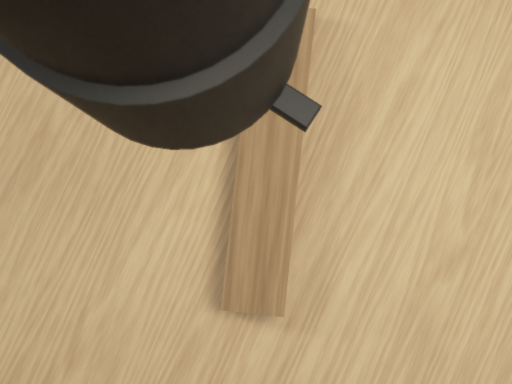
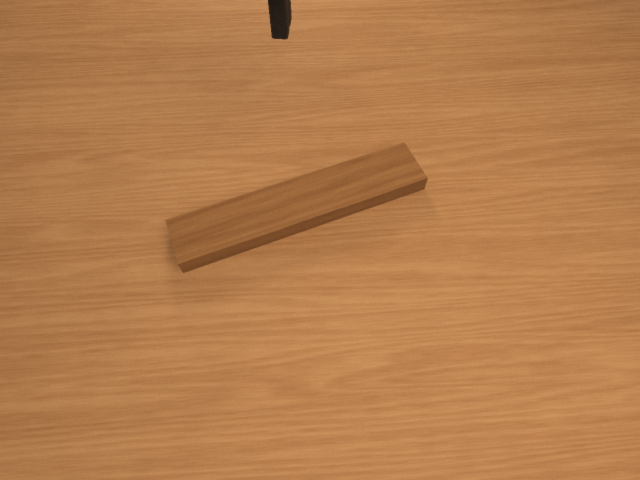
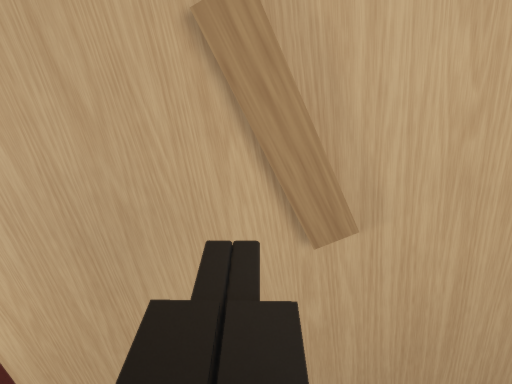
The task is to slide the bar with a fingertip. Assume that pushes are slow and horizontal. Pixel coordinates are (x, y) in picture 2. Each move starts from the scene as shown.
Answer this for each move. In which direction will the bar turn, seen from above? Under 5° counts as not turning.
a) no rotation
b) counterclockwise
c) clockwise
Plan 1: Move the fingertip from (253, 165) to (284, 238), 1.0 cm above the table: b
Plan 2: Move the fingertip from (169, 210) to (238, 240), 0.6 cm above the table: b
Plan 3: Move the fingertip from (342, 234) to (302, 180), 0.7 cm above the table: b
